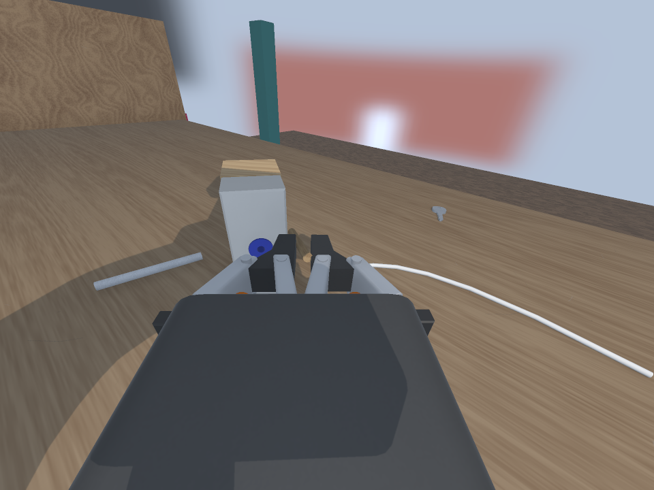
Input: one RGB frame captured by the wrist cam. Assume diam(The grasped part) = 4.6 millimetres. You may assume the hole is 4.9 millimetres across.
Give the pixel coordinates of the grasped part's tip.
(291, 231)
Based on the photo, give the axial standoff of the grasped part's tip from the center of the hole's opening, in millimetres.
1.9
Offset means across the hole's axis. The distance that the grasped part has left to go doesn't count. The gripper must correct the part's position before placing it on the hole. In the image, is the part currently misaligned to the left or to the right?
To the right
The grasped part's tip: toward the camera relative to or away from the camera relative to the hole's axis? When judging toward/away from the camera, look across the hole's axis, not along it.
toward
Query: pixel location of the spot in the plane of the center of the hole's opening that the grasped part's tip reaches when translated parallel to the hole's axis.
(291, 230)
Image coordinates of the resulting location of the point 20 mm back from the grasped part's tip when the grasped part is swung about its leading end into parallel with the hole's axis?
(297, 249)
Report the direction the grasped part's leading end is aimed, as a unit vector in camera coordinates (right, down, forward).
[-0.29, -0.31, 0.91]
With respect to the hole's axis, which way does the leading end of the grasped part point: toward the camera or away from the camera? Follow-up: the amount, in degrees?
15° away
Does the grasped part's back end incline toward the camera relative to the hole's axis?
yes
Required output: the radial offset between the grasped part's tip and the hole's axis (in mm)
23.2
